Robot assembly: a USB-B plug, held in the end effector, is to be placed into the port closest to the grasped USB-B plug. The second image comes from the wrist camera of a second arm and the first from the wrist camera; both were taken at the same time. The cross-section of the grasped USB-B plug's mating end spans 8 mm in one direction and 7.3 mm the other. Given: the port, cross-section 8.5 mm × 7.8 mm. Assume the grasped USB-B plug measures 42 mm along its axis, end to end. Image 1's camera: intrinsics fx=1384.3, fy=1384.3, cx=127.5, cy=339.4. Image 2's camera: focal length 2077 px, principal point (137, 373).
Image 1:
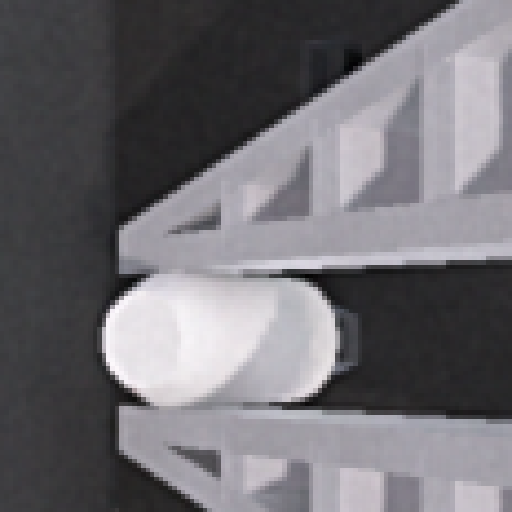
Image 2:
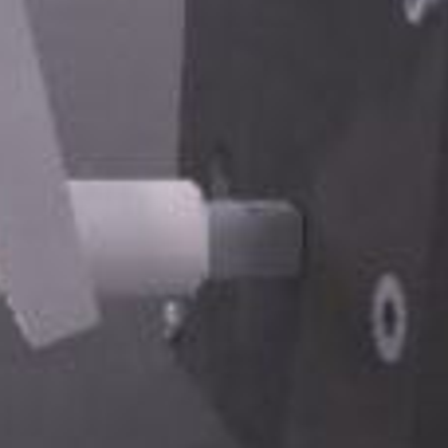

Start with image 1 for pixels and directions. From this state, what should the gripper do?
It's lined up and straight, so slide it straight in.
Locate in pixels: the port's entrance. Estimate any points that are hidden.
(332, 339)
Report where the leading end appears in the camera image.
(331, 339)
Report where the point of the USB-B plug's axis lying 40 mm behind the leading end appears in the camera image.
(154, 339)
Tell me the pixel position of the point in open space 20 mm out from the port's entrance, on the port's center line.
(253, 339)
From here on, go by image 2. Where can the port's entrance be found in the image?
(295, 236)
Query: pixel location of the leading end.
(293, 236)
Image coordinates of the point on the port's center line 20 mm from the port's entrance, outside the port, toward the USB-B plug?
(127, 239)
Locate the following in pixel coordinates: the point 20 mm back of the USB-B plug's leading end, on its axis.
(126, 239)
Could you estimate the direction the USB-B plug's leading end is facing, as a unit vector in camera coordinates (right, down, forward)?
[0.97, -0.03, 0.23]
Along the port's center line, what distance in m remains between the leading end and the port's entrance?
0.000 m
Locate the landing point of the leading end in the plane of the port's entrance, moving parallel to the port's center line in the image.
(295, 236)
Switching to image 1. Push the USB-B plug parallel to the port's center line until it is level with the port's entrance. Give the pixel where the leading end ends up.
(332, 339)
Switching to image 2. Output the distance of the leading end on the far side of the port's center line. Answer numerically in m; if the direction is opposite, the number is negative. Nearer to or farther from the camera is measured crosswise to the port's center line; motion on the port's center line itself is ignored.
0.000
